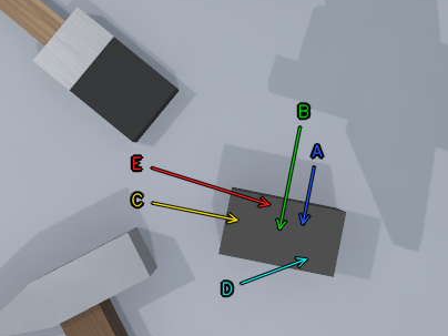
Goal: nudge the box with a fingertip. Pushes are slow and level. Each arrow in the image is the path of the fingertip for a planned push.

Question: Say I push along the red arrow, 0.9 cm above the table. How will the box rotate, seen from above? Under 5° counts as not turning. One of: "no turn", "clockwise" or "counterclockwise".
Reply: clockwise
